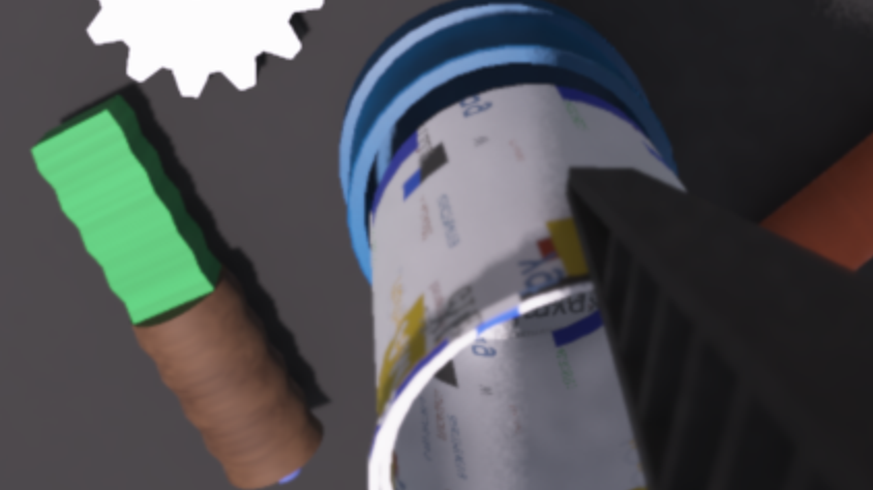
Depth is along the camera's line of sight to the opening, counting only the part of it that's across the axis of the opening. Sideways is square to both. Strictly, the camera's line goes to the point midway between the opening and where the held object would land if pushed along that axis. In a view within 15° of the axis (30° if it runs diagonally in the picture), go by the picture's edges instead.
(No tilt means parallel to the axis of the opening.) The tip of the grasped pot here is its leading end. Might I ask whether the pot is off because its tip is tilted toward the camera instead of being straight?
Yes
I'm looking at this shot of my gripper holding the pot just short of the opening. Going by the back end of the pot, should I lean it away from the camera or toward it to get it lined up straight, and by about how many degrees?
Toward the camera, 10°
